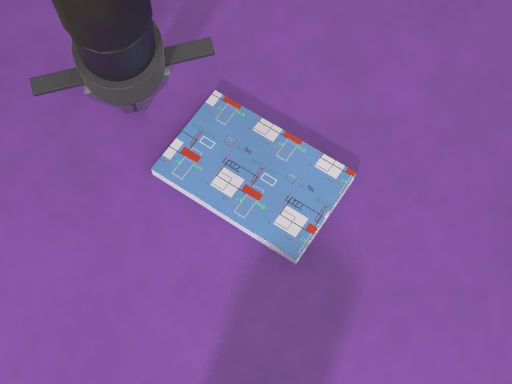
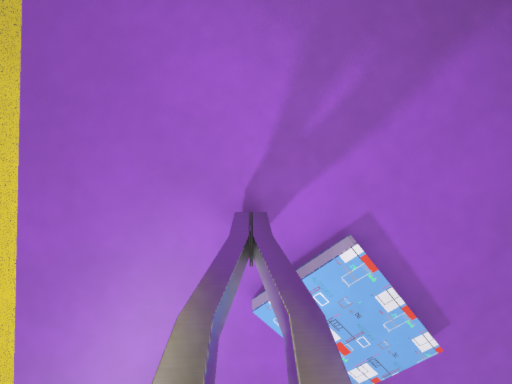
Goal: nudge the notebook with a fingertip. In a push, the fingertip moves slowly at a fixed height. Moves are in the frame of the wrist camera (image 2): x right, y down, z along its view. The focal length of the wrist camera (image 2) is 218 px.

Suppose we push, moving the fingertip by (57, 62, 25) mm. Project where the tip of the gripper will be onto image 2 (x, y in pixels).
(330, 304)

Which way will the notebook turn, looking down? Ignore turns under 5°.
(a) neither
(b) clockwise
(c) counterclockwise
a

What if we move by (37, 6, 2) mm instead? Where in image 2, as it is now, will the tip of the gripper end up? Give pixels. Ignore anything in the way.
(310, 232)

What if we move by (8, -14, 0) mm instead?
(264, 200)
